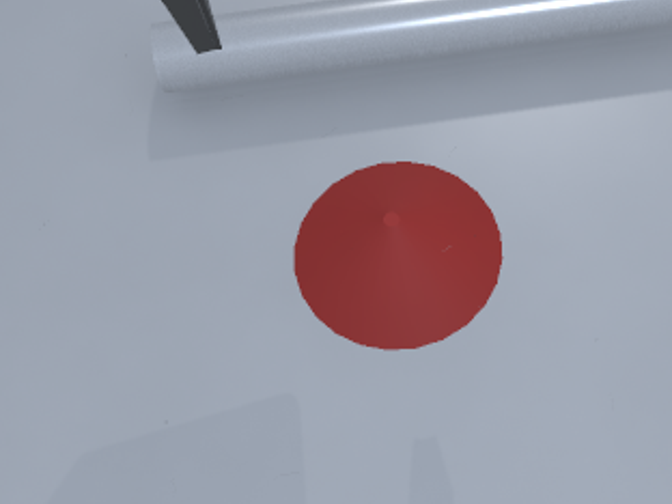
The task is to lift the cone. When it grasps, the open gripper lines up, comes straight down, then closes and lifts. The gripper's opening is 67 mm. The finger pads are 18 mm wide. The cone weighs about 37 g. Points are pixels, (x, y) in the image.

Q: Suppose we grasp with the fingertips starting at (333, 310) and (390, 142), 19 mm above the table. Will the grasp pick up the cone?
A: No.
